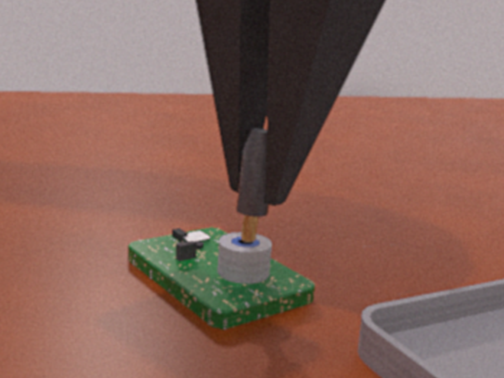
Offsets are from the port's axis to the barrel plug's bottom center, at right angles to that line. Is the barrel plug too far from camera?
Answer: No
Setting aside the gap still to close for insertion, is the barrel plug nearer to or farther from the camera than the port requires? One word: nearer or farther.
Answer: nearer
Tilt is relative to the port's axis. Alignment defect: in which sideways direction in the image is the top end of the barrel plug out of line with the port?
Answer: Right
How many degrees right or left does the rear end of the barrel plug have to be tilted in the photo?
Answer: 3° left.
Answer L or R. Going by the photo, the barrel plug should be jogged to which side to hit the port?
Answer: L
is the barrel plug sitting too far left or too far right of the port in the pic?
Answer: too far right
